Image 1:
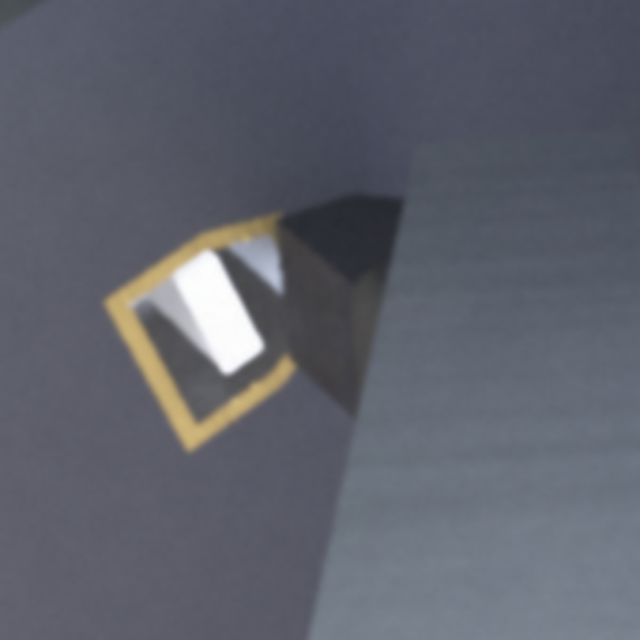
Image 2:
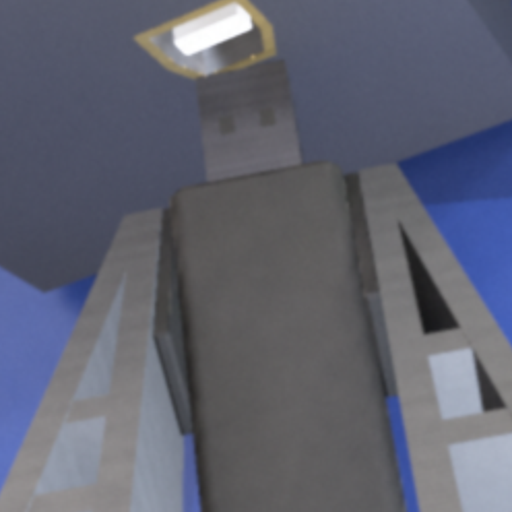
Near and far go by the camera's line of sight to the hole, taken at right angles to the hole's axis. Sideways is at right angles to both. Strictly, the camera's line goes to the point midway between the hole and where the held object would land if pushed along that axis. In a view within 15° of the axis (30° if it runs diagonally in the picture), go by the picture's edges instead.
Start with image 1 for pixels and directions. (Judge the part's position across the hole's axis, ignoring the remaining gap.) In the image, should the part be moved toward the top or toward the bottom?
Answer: Bottom
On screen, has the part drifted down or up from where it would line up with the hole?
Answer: Up
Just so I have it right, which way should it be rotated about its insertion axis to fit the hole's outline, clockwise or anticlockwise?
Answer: Anticlockwise
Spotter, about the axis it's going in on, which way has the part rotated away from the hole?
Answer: Clockwise
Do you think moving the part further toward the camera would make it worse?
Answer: No
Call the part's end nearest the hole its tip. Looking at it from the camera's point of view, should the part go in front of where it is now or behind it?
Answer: front
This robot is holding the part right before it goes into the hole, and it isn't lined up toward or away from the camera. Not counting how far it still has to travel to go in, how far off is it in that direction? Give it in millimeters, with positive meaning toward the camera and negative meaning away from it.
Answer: -2.2 mm
